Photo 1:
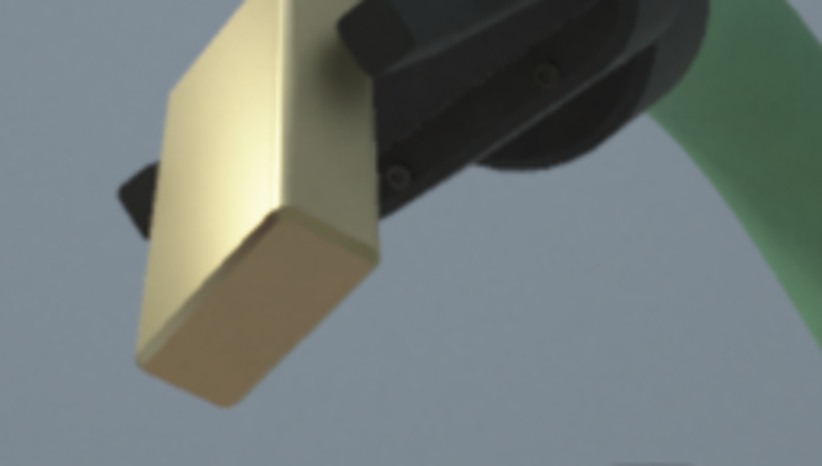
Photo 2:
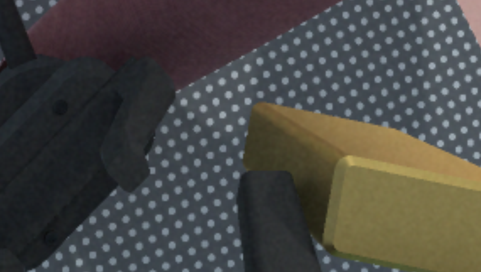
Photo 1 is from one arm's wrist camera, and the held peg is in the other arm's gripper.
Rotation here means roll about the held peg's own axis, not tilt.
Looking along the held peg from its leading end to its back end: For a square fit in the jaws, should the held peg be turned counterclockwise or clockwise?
Clockwise

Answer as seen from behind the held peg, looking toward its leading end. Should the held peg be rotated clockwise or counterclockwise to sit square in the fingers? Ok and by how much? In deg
11° counterclockwise

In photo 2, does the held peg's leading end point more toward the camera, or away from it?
Away

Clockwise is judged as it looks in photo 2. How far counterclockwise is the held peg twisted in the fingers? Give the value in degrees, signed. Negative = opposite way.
-11

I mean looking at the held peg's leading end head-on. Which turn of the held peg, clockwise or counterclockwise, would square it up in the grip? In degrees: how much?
11° clockwise
